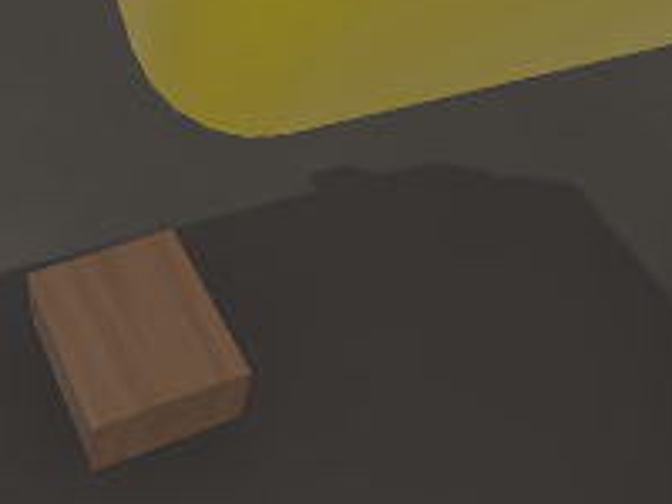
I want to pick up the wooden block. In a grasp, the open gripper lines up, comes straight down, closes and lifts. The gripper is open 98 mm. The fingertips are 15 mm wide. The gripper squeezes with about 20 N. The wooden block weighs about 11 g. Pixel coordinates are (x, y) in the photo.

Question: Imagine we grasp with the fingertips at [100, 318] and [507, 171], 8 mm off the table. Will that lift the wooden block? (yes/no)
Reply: no
